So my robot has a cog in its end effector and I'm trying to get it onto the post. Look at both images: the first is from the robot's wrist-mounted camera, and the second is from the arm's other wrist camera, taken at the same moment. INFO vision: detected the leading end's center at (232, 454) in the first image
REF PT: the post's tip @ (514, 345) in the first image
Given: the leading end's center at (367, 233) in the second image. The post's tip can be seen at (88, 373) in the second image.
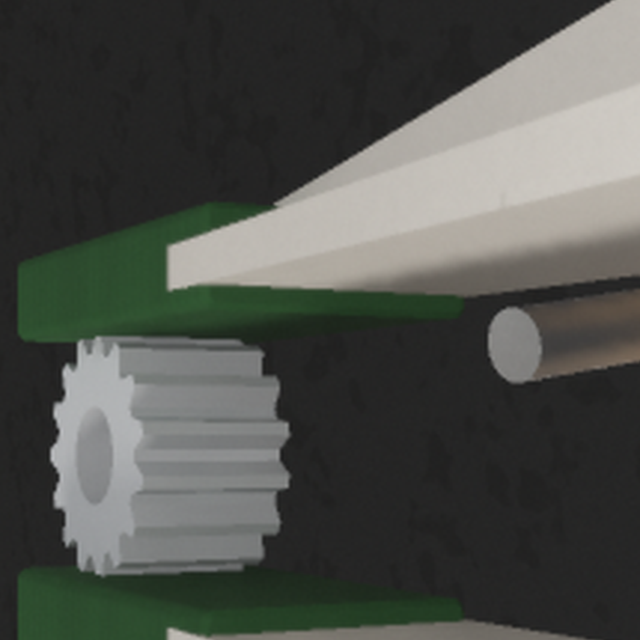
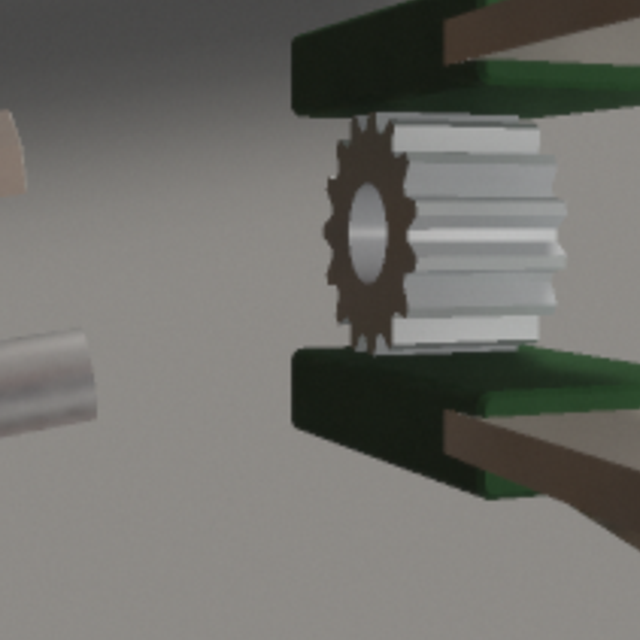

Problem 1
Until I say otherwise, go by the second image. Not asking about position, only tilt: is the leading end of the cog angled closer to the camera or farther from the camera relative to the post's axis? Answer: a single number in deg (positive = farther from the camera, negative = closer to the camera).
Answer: -6
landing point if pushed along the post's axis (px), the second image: (60, 284)
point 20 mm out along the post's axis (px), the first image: (352, 372)
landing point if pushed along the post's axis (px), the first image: (450, 413)

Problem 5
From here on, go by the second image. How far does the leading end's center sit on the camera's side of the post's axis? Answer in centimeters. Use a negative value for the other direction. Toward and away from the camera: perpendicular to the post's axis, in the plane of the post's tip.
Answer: -1.01

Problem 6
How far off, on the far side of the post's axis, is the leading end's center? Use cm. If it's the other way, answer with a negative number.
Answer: +1.01
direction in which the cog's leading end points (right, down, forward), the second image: [-0.91, 0.01, -0.42]
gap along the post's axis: 2.74 cm

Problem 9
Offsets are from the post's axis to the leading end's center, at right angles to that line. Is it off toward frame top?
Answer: Yes

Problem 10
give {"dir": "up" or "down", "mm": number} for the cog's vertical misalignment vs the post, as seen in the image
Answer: {"dir": "up", "mm": 7.5}
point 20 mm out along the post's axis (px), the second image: (331, 328)
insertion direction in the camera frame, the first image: [0.85, -0.16, 0.49]
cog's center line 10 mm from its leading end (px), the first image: (137, 455)
